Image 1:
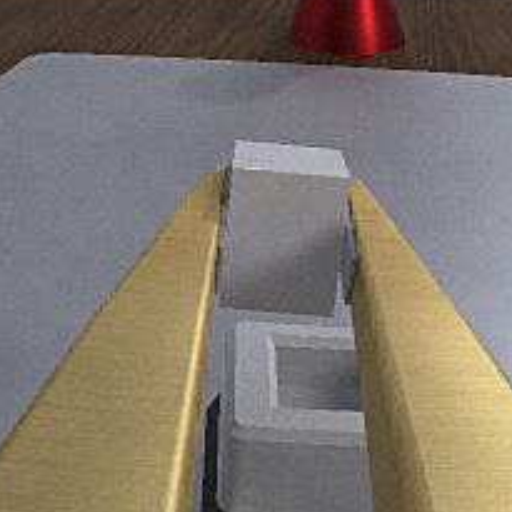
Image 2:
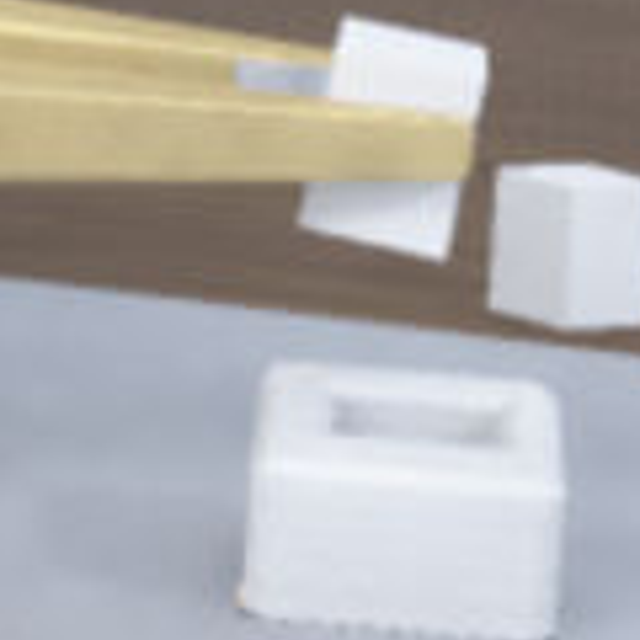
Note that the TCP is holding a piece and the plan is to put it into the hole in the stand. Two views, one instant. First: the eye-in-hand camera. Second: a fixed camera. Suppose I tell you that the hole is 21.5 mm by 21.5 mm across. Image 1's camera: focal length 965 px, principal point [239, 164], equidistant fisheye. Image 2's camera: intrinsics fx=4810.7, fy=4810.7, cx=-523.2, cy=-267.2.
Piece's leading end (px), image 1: [275, 291]
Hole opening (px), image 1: [332, 371]
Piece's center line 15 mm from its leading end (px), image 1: [284, 210]
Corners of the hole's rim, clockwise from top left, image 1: [275, 338], [380, 344], [393, 407], [279, 401]
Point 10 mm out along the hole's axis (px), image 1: [339, 329]
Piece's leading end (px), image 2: [373, 224]
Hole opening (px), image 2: [417, 413]
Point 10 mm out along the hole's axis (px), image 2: [422, 339]
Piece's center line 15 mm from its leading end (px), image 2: [397, 116]
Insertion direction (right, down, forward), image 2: [-0.04, 0.99, 0.17]
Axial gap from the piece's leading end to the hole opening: 21.3 mm
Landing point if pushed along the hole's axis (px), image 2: [363, 379]
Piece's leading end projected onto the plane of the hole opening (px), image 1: [263, 388]
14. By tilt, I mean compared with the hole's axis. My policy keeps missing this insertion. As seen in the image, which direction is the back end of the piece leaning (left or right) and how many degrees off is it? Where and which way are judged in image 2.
Right, 8 degrees
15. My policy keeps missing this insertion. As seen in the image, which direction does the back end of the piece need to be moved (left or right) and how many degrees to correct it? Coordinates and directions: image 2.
Left, 8 degrees
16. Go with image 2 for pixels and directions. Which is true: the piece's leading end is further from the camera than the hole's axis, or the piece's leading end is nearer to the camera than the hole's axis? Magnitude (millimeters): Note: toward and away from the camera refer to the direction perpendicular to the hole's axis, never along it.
13.6 mm further
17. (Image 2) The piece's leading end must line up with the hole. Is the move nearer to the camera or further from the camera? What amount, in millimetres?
13.6 mm nearer
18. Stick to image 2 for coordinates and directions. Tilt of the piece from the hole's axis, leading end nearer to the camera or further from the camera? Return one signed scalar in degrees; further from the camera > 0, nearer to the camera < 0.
0
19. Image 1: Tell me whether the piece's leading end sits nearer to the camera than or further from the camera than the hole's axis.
Nearer
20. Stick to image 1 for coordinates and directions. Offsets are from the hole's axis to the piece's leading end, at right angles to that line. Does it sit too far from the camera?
No.
